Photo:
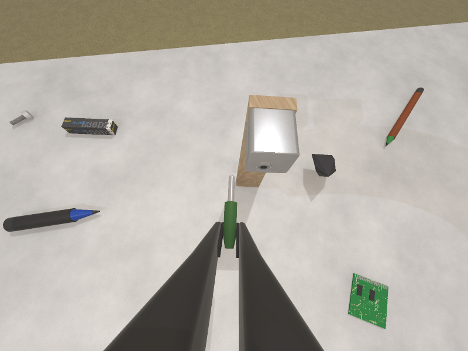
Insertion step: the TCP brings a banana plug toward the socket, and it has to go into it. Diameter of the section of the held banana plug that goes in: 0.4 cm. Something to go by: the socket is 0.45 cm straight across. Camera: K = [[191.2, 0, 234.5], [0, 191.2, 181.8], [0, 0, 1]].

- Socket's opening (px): (263, 167)
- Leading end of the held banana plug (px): (231, 176)
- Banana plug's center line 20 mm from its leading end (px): (230, 205)
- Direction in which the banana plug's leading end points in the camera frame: [0.03, -0.95, 0.32]
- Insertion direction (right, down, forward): [0.03, -0.93, 0.36]
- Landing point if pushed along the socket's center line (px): (232, 170)
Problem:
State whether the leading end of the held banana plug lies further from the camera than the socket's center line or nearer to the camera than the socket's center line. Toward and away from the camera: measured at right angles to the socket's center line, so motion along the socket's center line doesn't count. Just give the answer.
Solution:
Further
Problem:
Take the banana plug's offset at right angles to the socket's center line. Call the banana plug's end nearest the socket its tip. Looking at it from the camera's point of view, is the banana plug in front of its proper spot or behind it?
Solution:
behind
